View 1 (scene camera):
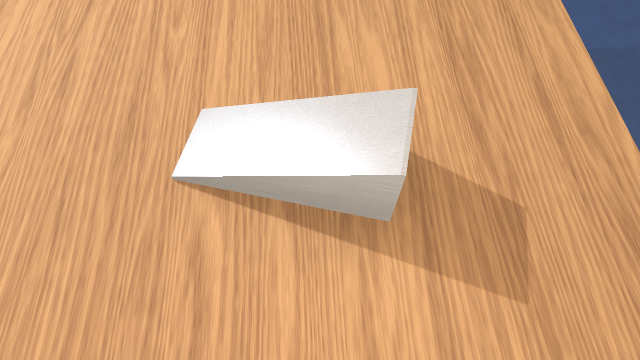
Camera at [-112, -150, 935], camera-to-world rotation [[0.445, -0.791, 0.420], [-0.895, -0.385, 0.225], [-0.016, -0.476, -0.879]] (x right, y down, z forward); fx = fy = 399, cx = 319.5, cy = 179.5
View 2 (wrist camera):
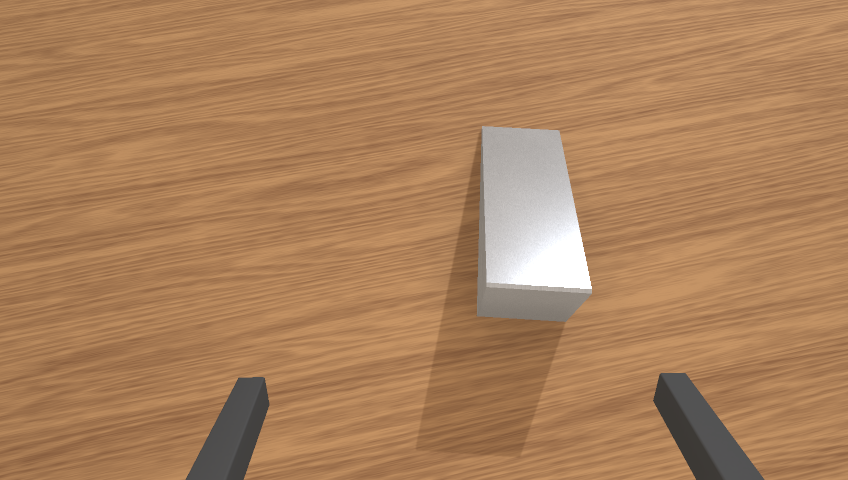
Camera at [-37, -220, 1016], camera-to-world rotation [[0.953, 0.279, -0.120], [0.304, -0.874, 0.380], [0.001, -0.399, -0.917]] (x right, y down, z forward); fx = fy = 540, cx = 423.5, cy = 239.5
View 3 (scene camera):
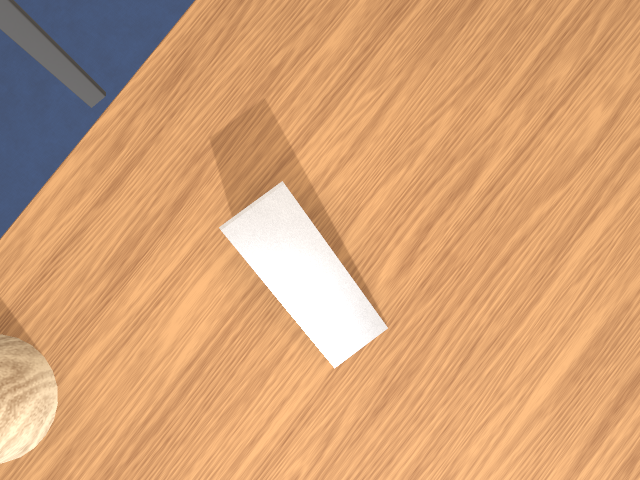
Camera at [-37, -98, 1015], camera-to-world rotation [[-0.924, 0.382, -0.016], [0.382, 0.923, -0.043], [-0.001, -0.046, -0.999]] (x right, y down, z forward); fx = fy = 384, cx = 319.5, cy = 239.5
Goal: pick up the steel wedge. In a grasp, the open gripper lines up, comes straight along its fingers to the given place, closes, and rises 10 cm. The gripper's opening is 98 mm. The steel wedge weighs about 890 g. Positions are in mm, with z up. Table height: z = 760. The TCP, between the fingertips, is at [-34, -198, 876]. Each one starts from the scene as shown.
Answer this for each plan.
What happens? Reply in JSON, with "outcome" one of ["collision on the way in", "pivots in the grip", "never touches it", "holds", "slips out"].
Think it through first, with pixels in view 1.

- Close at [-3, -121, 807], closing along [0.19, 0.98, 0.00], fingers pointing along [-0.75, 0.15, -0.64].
Open fingertips: [289, 42] and [489, 153]
Their height above the table: 47 mm
Way in: clear.
The fingers overlap it by 1 mm from their tips.
They meet a corner or a slope.
That's too steep for friction to hold.
Answer: {"outcome": "slips out"}

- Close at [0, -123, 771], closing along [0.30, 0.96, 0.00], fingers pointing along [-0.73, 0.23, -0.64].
Open fingertips: [306, 87] and [460, 200]
Their height above the table: 11 mm
Way in: clear.
The fingers overlap it by 18 mm from their tips.
They meet a corner or a slope.
That's too steep for friction to hold.
Answer: {"outcome": "slips out"}
